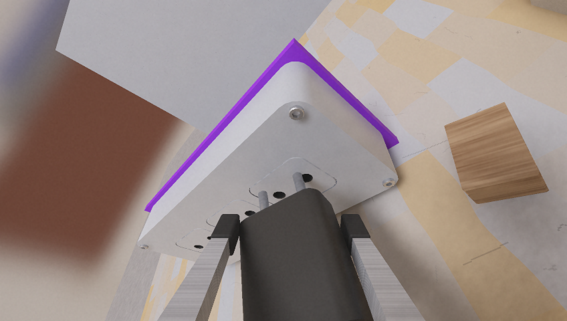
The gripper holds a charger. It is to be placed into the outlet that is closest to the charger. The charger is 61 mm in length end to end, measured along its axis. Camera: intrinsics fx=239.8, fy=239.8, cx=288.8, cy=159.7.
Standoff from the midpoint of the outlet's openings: 2.2 mm
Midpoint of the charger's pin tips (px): [279, 184]

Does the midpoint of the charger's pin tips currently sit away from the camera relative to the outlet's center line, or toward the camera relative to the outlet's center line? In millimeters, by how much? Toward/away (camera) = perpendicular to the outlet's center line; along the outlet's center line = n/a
Toward, 5.4 mm
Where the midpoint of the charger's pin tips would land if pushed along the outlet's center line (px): [279, 180]

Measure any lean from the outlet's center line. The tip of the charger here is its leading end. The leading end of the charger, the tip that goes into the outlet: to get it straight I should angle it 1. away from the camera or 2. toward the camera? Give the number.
2

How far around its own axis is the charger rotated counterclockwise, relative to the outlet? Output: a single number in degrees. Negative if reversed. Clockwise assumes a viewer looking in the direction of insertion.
-18

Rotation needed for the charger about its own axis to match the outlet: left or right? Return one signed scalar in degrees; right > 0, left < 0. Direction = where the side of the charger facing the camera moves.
-18
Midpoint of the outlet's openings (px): [292, 187]
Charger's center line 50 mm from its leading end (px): [304, 304]
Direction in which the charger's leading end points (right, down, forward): [-0.19, -0.70, 0.69]

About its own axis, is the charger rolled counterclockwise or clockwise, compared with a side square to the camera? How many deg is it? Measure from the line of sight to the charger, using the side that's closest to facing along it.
Counterclockwise, 24°

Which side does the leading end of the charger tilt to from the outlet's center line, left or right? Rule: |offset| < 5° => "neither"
Left

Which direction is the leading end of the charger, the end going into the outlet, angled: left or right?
left
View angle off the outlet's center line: 54°

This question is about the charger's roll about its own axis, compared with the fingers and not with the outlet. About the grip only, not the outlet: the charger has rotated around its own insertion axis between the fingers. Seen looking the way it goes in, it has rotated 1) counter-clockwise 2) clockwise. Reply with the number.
1

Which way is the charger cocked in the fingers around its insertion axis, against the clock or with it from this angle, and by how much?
Against the clock, 30°
